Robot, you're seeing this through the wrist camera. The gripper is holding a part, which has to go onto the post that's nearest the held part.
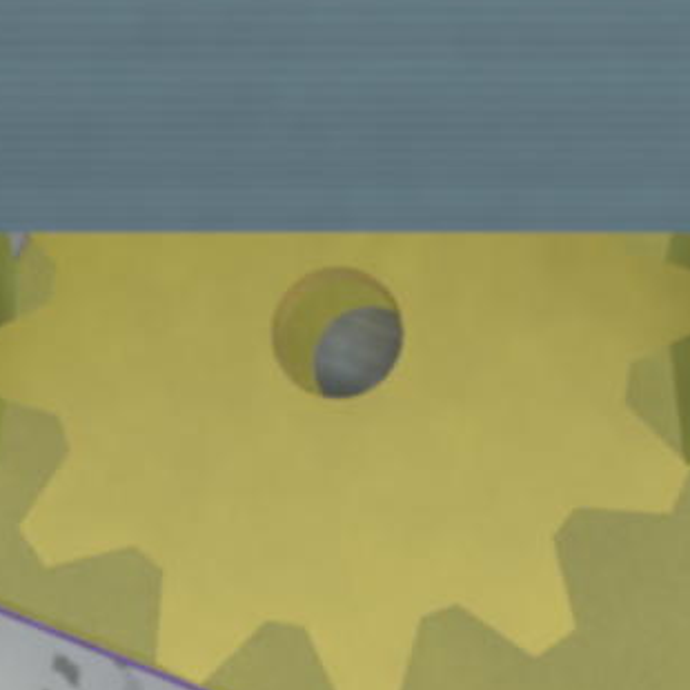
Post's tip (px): (371, 363)
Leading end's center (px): (343, 341)
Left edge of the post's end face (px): (313, 363)
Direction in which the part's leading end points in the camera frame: [0.05, 0.09, 1.00]
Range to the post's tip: 10.2 cm
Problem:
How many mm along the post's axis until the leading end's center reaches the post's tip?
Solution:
Hard to tell when looking along the axis: about 0 to 3 mm. A look from the side would settle it.
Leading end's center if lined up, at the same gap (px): (371, 362)
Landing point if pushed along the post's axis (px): (343, 342)
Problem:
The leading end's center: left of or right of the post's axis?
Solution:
Left
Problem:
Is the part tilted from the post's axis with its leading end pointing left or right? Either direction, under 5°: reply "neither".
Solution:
neither
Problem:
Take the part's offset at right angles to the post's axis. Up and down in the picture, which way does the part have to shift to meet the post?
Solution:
Down
